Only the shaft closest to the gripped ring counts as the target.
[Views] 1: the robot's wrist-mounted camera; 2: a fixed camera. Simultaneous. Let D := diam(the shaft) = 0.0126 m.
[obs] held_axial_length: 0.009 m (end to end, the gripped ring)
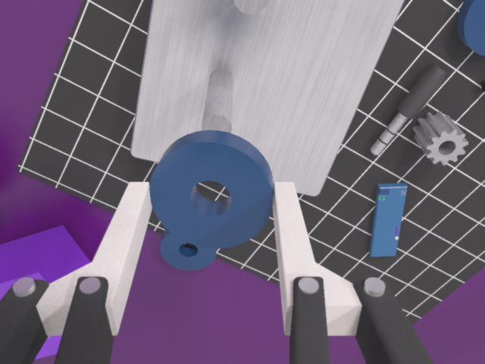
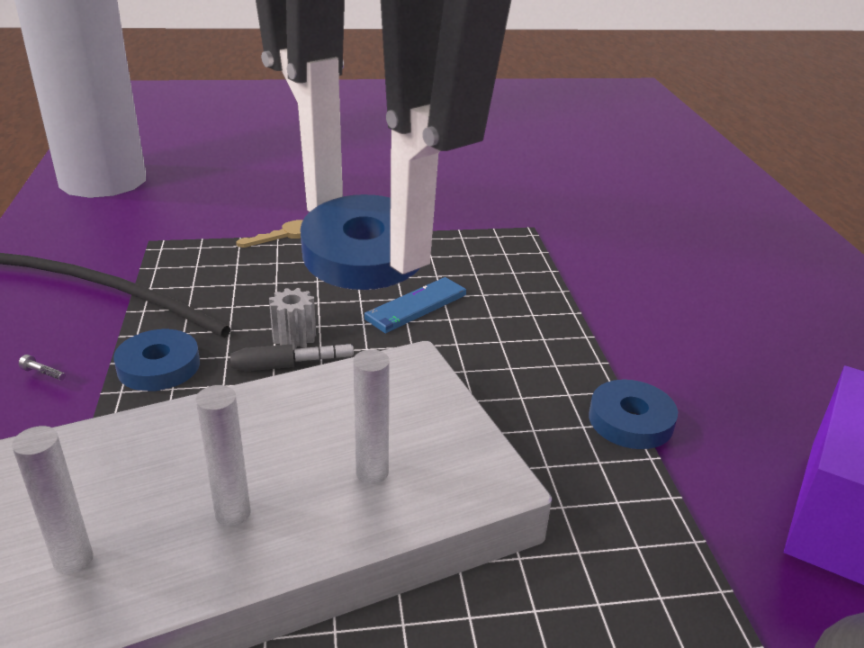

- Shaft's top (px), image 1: [216, 128]
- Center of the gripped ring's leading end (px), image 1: [214, 184]
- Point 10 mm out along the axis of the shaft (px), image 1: [215, 140]
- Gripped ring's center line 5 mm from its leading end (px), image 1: [212, 191]
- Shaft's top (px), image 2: [371, 360]
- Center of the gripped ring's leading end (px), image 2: [364, 252]
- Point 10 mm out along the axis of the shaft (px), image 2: [371, 336]
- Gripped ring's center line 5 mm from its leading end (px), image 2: [364, 239]
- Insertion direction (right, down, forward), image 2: [-0.03, 0.83, 0.56]
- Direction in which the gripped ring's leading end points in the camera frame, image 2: [-0.03, 0.76, 0.65]
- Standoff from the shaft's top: 42.5 mm
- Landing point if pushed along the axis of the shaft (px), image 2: [365, 359]
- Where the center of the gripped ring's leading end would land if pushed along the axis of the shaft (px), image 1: [219, 125]

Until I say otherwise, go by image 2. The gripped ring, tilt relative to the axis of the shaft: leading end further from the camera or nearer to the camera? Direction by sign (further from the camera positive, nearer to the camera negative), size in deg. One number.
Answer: +6.9

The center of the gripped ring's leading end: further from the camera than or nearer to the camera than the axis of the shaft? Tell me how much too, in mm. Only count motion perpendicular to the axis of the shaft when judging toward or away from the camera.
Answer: 0.4 mm further

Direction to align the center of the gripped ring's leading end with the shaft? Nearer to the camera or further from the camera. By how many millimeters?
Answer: 0.4 mm nearer
